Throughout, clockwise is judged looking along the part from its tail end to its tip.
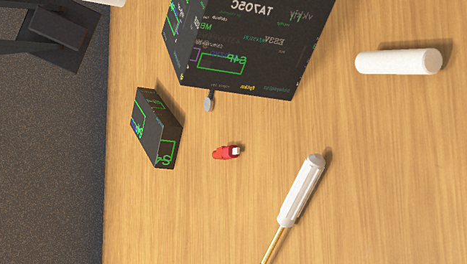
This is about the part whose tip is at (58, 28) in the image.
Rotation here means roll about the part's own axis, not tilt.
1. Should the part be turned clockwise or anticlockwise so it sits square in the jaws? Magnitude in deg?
20.1 deg clockwise
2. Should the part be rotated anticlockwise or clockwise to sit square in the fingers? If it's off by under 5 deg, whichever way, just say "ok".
Clockwise
